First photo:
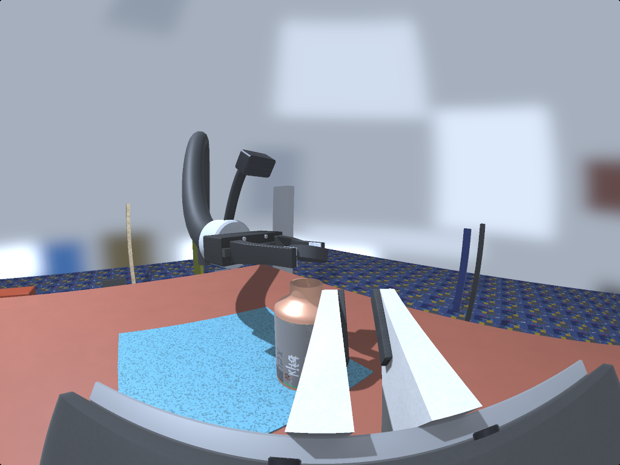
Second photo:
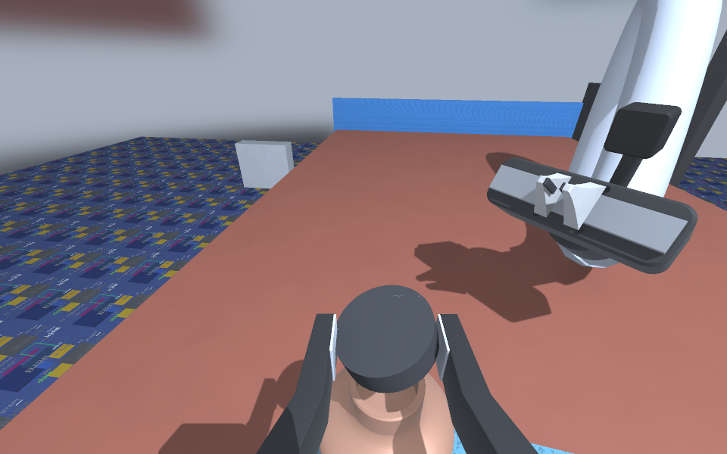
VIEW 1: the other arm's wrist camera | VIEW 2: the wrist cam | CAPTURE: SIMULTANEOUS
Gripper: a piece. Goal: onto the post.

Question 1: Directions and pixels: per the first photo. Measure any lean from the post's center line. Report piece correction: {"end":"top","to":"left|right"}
{"end":"top","to":"left"}
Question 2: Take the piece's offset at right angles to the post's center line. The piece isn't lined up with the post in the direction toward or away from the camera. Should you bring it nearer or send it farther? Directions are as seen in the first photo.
Farther
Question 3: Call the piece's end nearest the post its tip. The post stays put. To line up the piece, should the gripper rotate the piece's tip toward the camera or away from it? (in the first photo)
Rotate the tip 18.2° away from the camera.
